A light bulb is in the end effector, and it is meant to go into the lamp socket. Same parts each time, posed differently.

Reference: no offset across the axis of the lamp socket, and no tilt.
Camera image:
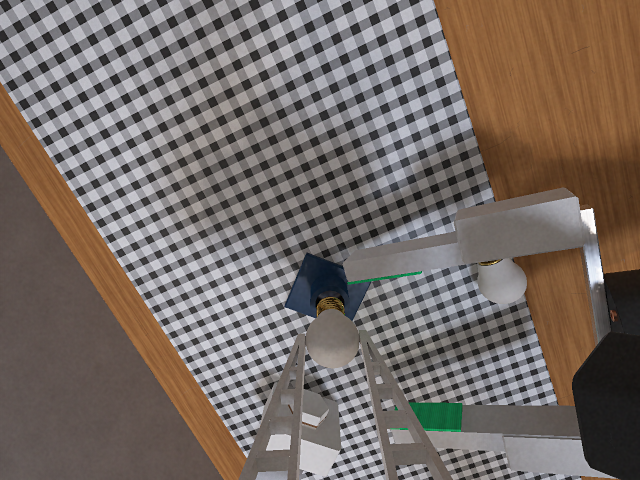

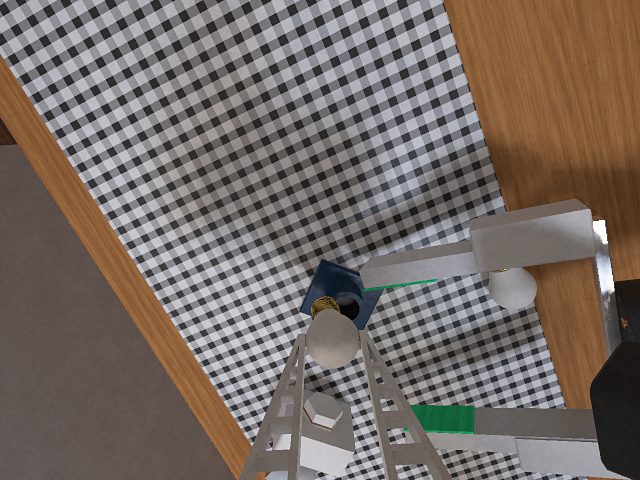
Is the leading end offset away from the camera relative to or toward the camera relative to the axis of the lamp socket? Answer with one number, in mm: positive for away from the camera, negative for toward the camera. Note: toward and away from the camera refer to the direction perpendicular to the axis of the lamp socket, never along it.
-8

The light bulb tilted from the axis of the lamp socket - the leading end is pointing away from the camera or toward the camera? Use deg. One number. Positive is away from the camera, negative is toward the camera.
-1

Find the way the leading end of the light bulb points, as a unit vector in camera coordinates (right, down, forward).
[-0.08, -0.32, 0.94]

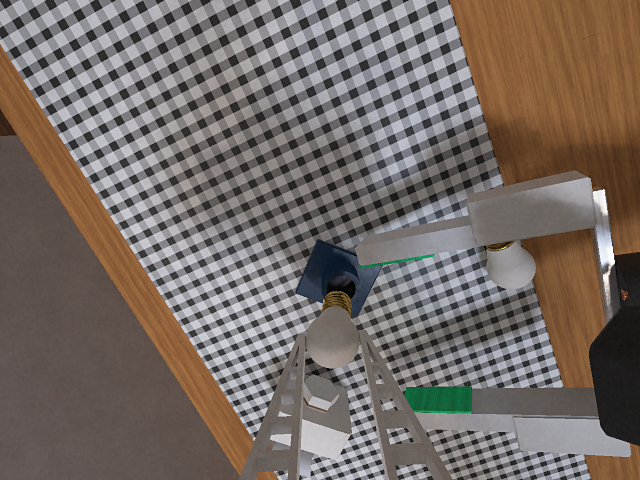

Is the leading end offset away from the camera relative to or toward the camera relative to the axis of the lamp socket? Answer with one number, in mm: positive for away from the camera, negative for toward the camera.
2

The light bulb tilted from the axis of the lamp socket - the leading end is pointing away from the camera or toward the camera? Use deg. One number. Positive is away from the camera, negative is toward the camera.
-7

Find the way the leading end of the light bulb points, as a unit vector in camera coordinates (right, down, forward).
[0.13, -0.44, 0.89]
